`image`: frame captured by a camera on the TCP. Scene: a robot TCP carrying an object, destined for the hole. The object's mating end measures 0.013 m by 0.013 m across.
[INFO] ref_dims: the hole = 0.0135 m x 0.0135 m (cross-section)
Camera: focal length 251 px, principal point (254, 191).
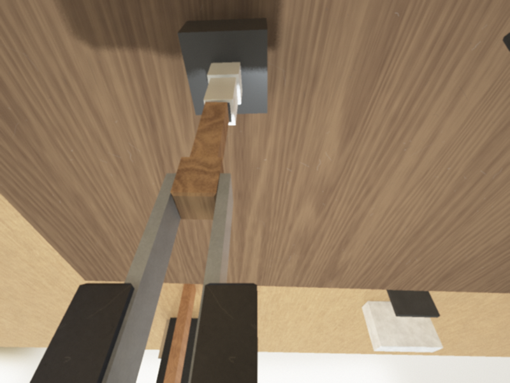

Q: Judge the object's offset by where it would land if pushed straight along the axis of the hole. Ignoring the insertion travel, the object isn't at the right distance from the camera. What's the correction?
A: Move it farther from the camera.

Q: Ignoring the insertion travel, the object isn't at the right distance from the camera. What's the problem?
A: It's too close to the camera.

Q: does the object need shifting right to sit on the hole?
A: yes

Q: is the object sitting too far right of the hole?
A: no

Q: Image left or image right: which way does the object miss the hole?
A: Image left

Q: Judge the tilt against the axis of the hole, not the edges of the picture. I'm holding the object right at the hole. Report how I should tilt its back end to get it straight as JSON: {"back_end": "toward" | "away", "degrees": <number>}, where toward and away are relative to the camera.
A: {"back_end": "toward", "degrees": 3}
